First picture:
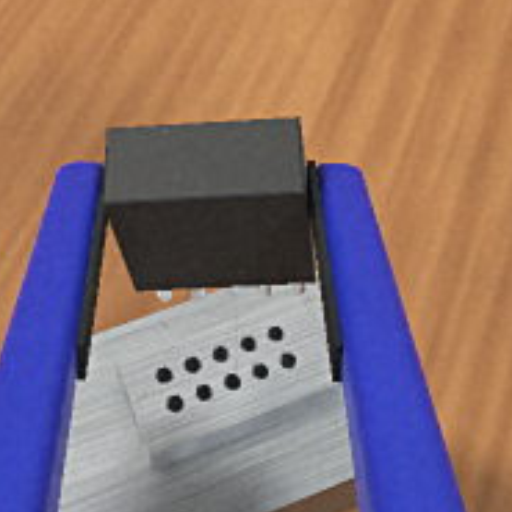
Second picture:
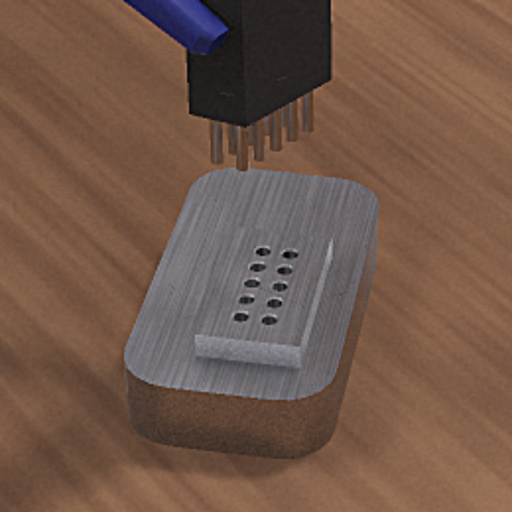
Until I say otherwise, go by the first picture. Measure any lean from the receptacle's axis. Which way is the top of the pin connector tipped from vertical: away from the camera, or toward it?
toward
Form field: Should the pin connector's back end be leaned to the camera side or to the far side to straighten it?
The back end should be leaned 7° to the far side.
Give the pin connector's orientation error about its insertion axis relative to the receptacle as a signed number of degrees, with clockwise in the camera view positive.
22°
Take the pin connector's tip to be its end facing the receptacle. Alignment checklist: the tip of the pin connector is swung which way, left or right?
right
